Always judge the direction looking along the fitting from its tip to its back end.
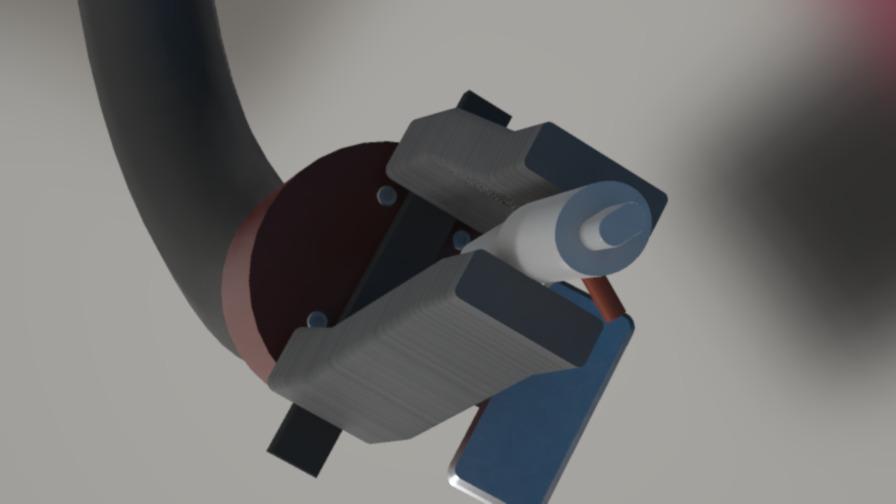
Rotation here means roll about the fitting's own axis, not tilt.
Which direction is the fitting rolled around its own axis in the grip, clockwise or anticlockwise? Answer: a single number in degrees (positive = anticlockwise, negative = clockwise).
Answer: -30

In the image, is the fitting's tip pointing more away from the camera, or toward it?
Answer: toward

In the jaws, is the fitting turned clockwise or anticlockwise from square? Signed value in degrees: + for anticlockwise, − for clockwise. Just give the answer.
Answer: -30
